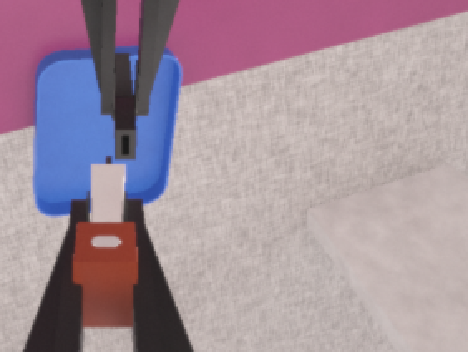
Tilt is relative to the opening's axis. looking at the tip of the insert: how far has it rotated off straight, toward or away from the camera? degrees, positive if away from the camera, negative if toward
+11.3°
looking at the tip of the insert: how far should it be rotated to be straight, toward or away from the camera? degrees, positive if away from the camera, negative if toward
-11.3°
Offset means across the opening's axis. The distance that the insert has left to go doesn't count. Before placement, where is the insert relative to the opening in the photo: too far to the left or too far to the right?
It's too far to the left.
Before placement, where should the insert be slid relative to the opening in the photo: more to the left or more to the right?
It should be slid more to the right.
